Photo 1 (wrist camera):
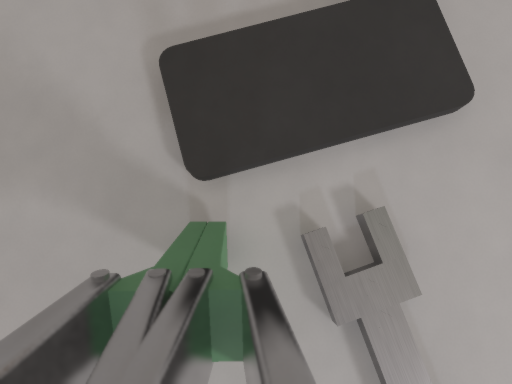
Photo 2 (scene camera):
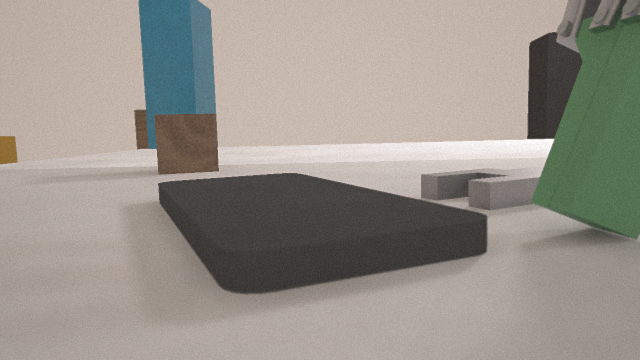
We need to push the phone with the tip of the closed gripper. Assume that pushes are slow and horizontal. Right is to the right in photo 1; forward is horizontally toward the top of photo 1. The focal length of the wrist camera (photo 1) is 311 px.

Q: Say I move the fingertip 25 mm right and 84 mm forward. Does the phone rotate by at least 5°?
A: Yes.
